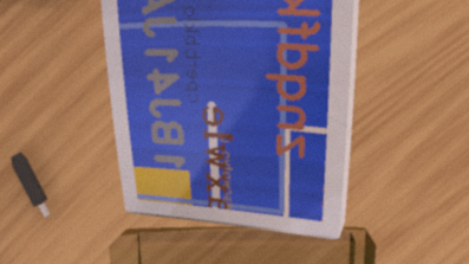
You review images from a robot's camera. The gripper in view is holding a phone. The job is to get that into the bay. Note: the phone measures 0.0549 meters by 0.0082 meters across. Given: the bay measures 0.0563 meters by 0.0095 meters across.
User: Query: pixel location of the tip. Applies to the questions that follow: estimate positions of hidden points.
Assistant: (231, 220)
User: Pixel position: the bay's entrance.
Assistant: (242, 235)
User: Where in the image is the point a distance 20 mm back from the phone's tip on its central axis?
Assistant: (228, 143)
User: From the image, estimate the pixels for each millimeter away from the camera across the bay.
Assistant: 1.0
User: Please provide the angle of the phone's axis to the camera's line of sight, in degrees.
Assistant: 62
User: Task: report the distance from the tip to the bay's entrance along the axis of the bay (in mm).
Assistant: 4.7
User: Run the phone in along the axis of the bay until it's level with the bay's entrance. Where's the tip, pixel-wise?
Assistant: (231, 238)
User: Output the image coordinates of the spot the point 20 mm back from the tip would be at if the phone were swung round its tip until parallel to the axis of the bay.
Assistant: (229, 139)
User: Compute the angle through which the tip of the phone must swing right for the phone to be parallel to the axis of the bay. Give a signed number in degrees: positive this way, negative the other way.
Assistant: -1
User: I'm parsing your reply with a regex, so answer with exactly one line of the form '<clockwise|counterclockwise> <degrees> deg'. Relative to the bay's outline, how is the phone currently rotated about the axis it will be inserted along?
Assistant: clockwise 15 deg
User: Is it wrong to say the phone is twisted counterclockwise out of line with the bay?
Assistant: Yes
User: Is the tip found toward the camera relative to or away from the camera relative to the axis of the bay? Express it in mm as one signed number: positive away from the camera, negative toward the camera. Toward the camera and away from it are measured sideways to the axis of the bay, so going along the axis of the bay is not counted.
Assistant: -2.4
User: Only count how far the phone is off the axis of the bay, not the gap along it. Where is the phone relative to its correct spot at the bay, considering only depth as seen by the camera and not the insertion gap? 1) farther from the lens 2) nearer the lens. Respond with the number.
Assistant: 2
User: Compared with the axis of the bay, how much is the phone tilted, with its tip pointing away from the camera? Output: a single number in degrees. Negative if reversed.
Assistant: +14
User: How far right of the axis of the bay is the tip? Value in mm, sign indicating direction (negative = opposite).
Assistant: -2.7
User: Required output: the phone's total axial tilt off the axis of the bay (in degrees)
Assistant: 14
